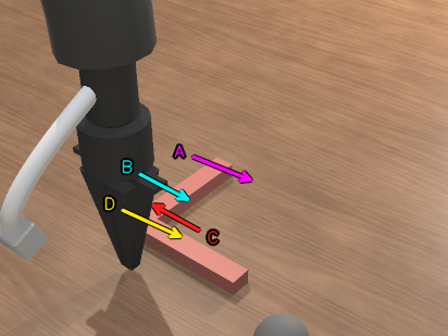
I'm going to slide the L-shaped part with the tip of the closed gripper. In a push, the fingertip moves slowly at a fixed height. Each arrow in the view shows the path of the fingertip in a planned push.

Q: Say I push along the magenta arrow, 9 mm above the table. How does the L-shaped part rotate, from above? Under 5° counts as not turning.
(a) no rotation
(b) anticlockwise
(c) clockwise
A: c
